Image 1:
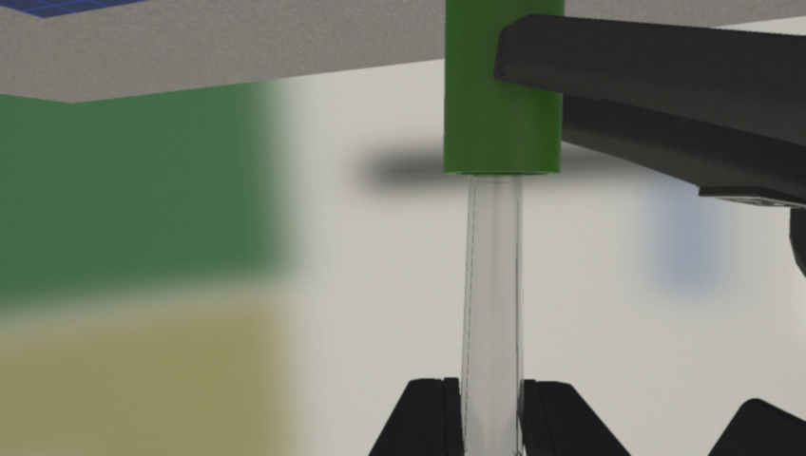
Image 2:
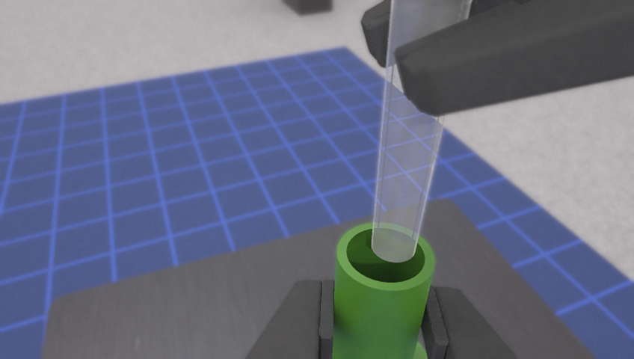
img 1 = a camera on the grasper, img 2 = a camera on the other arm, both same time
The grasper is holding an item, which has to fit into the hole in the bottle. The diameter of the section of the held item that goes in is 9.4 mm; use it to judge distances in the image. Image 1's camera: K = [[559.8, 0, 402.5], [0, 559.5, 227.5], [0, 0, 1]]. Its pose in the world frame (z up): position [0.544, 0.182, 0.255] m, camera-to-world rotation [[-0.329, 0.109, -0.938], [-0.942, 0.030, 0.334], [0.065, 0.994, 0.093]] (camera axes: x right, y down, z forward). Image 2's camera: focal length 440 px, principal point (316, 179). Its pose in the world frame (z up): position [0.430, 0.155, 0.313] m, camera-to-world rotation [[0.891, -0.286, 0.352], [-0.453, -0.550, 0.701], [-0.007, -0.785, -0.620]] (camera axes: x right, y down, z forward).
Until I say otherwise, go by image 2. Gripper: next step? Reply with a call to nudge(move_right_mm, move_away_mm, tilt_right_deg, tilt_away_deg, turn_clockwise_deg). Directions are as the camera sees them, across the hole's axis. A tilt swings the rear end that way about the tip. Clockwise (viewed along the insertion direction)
nudge(-1.2, -1.5, 0, 0, 0)
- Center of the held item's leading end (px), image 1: (495, 176)
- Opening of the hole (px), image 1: (500, 173)
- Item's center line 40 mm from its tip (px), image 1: (490, 451)
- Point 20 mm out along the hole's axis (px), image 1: (498, 310)
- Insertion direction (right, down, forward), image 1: [0.01, -1.00, -0.06]
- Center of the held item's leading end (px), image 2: (393, 246)
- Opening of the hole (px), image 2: (385, 253)
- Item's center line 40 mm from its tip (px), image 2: (430, 2)
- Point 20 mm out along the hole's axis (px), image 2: (399, 152)
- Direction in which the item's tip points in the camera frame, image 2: [-0.02, 0.83, 0.56]
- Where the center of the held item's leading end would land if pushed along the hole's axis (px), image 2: (392, 248)
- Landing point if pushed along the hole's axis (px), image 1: (496, 173)
